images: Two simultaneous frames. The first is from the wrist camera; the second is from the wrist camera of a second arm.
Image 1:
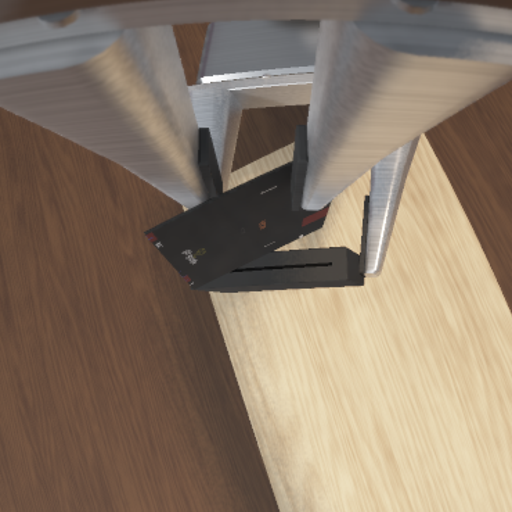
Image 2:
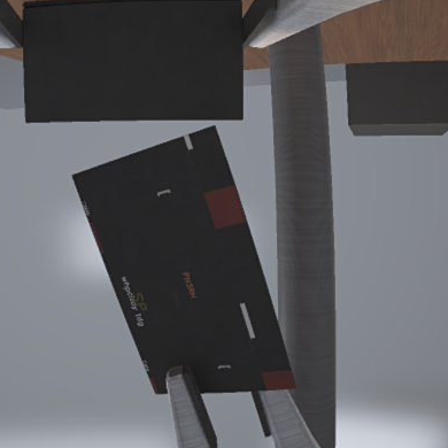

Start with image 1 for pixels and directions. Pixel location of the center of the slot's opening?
(264, 268)

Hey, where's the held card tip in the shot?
(258, 257)

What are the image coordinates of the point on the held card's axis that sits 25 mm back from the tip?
(256, 241)

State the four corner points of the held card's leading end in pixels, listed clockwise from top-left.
(196, 286), (318, 227), (319, 229), (197, 288)

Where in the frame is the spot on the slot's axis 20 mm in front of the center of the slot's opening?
(245, 264)

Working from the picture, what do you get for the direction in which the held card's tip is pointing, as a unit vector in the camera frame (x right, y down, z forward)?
[0.01, 0.02, 1.00]

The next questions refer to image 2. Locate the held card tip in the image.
(136, 152)

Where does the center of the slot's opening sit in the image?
(133, 119)

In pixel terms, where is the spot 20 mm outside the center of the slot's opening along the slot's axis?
(135, 183)

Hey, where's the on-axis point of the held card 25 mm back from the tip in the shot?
(163, 228)

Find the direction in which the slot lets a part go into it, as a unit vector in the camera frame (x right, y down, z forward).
[-0.02, -0.98, -0.20]

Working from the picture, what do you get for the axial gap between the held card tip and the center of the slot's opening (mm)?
9.6

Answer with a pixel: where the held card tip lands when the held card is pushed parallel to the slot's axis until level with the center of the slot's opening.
(135, 120)

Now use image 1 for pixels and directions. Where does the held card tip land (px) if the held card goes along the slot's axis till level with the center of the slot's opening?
(266, 259)

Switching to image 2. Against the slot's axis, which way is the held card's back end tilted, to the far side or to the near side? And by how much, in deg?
7 degrees to the near side

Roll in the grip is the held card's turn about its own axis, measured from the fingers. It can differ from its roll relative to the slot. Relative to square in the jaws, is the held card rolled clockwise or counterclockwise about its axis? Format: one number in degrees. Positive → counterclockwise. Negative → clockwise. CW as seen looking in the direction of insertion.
25

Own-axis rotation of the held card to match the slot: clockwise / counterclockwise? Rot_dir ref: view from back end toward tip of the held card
clockwise

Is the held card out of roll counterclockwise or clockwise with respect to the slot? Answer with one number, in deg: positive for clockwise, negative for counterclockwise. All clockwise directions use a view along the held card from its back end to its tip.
-25

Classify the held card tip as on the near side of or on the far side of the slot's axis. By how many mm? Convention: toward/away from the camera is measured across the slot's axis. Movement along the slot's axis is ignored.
3.5 mm to the near side

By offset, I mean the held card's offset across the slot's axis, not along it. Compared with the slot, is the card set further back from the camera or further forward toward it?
Further forward

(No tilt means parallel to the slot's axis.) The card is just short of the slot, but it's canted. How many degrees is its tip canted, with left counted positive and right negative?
+18°

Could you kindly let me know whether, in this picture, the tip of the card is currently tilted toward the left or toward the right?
The tip is tilted toward the left.
